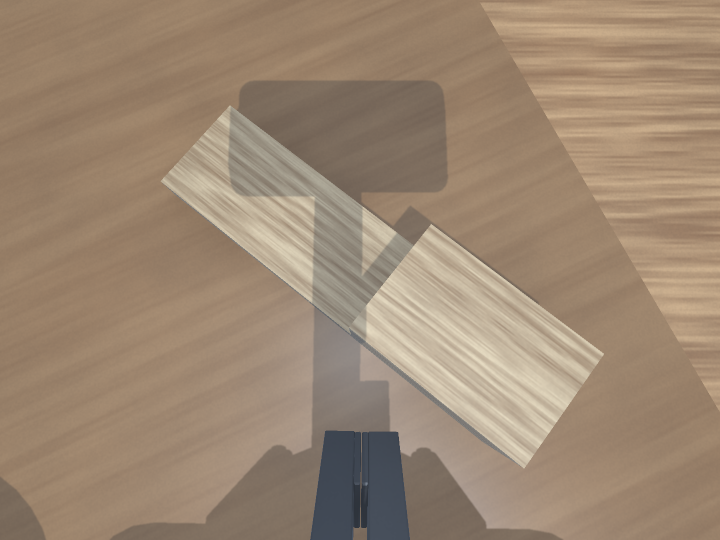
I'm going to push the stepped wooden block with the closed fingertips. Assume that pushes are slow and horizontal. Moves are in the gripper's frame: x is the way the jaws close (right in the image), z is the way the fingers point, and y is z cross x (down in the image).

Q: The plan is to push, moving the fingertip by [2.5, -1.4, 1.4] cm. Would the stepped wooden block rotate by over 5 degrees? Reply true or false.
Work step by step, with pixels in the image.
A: The push goes from [361, 454] to [452, 379].
In the image, it goes mostly right.
The center of mass is at [400, 301].
The push's line passes below the center of mass.
Pushing right, below the center of mass, turns it counterclockwise.
Answer: true

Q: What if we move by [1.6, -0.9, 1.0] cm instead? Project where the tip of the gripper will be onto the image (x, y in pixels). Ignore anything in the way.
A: [421, 406]

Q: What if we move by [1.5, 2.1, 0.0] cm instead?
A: [411, 500]
